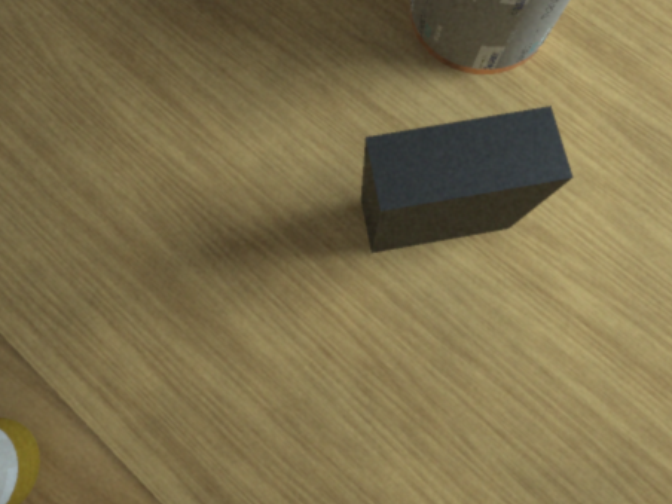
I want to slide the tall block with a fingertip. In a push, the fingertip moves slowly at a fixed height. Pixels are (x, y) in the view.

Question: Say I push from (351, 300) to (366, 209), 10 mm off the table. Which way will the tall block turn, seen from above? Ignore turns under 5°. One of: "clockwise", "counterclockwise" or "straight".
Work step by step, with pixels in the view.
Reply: In the view, it goes mostly up.
The center of mass is at (448, 190). Projected to the push's height, it's at (437, 207).
The push's line passes left of the center of mass.
Pushing up, left of the center of mass, turns it clockwise.
Answer: clockwise
